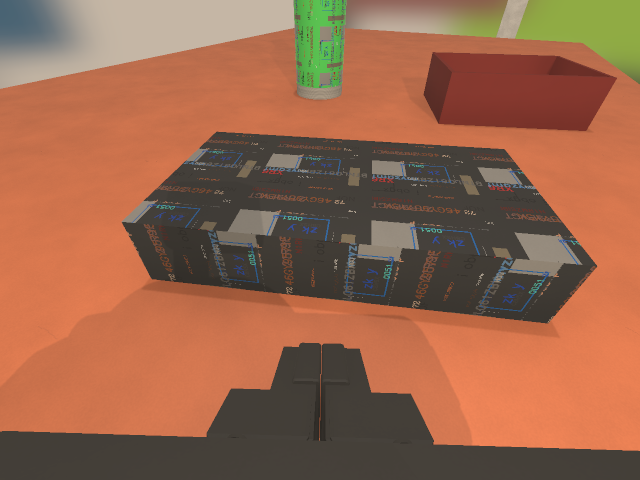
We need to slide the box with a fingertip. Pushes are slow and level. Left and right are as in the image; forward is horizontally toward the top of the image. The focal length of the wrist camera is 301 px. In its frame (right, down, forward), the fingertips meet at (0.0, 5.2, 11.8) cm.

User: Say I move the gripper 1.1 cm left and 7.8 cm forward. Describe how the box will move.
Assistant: It slides, and turns clockwise by about 10° (seen from above).

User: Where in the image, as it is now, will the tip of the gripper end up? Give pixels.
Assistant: (302, 241)
